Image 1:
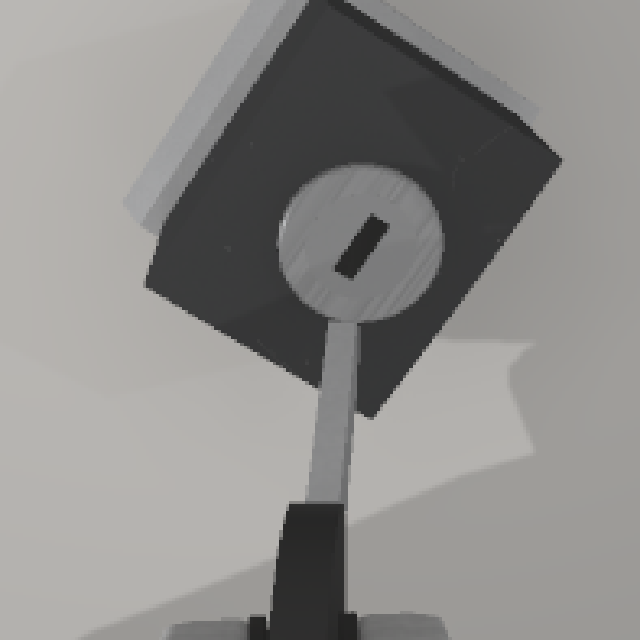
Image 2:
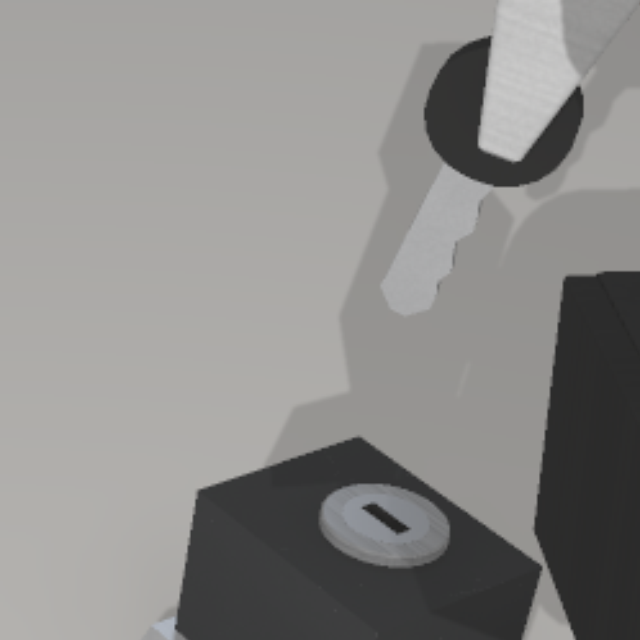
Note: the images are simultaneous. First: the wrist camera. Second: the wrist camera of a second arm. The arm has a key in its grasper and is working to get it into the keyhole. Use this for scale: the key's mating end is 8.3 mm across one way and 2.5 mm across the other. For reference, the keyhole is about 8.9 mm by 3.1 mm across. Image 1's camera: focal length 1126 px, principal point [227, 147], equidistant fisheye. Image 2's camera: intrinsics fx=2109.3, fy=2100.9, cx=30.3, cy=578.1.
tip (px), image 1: [345, 338]
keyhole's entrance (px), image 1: [361, 247]
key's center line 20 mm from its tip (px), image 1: [329, 488]
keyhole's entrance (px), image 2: [385, 518]
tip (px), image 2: [399, 308]
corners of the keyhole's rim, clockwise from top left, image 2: [360, 507], [374, 502], [411, 529], [397, 534]
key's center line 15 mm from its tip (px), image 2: [439, 232]
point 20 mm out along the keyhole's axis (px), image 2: [409, 414]
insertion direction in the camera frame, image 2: [-0.09, 0.80, 0.59]
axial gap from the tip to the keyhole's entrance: 39.9 mm
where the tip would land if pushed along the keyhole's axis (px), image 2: [352, 524]
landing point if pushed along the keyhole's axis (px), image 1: [326, 213]
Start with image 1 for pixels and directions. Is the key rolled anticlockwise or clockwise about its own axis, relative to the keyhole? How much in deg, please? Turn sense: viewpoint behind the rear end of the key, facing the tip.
35° anticlockwise
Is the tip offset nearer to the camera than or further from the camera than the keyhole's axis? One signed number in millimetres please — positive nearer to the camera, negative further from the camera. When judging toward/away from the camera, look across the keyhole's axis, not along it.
5.3
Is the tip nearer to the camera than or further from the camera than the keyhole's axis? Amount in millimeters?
5.3 mm nearer
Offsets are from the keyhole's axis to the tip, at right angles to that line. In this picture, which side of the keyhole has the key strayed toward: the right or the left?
It has strayed toward the left.
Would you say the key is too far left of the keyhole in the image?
Yes
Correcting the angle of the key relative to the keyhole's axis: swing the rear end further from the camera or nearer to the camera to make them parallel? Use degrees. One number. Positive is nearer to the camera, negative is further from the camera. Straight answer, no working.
12
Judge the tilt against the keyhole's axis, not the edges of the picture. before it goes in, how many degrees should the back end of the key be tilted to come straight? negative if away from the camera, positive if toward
+12°
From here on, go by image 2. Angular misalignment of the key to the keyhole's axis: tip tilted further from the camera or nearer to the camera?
further
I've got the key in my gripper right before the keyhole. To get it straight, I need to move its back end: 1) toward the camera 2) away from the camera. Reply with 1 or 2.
2
